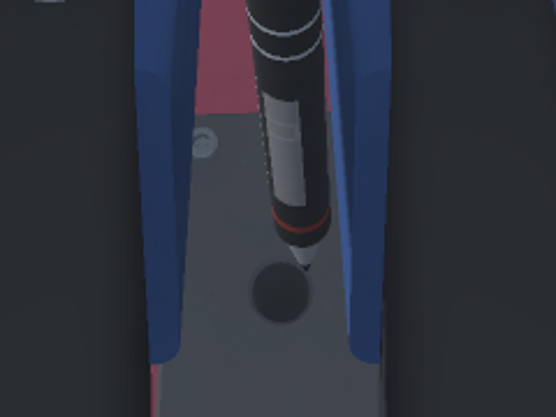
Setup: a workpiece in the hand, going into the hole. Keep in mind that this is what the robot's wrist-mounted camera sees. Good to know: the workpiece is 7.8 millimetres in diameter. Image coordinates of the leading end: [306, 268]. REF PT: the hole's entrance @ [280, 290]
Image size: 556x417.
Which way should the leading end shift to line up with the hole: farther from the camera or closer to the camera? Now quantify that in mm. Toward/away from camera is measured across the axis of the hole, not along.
Closer, 2 mm

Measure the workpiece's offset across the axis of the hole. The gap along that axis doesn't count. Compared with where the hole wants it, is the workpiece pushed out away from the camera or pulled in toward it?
Pushed out

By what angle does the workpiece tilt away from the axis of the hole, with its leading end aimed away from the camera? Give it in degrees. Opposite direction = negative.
1

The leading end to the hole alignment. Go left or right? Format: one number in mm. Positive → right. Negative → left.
-4

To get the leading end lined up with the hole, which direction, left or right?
Left
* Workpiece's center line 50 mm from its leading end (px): [292, 109]
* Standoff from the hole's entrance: 2 mm
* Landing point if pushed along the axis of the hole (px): [306, 273]
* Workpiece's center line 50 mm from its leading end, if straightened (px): [293, 102]
